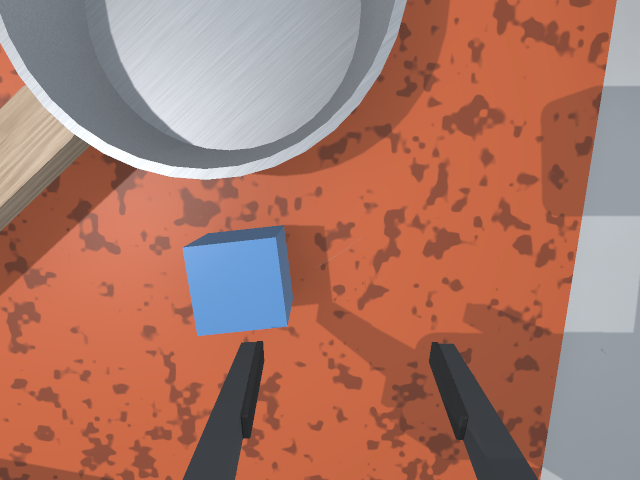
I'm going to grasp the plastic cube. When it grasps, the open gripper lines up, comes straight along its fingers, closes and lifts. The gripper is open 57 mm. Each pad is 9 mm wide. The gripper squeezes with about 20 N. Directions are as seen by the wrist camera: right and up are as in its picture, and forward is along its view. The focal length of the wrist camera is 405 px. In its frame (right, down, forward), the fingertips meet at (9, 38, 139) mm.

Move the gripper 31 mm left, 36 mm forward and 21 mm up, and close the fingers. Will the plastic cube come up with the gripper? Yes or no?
Yes
